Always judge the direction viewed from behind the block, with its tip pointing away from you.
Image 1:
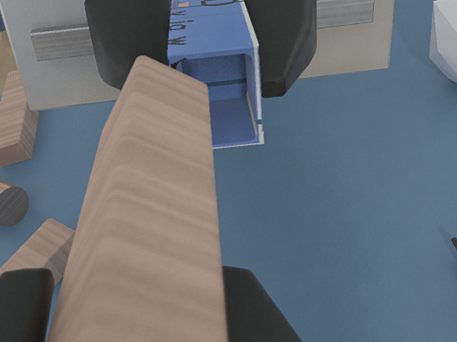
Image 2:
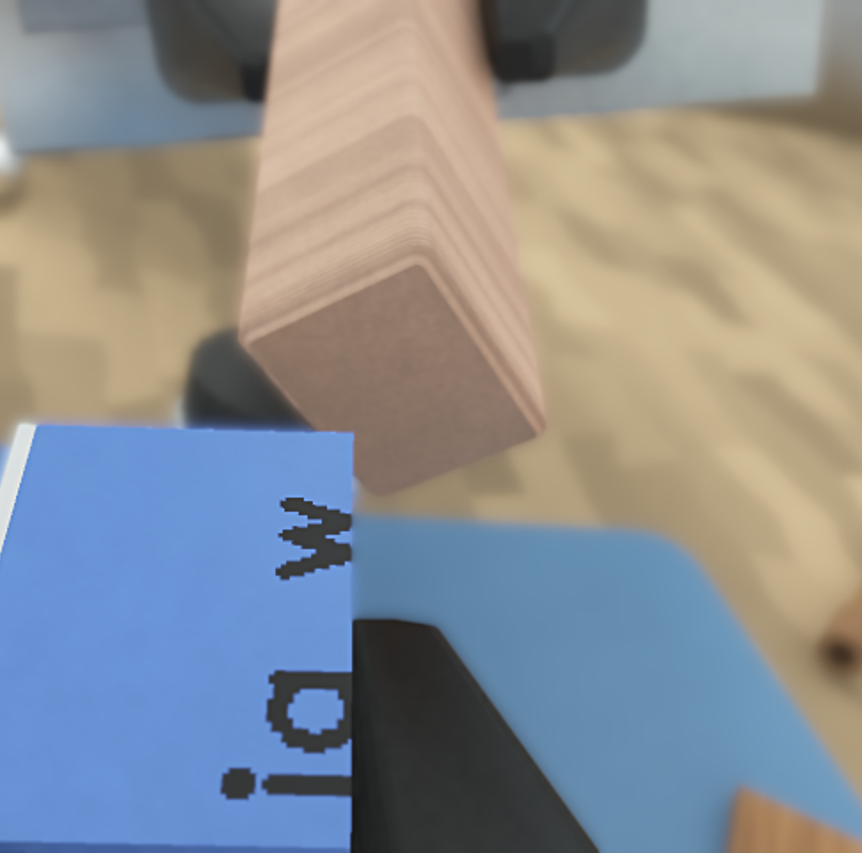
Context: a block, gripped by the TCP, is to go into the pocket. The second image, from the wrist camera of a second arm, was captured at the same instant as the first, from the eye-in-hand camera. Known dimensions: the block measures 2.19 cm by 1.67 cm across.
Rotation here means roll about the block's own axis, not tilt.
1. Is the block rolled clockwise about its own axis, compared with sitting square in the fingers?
Yes

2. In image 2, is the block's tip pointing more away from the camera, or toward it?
Toward
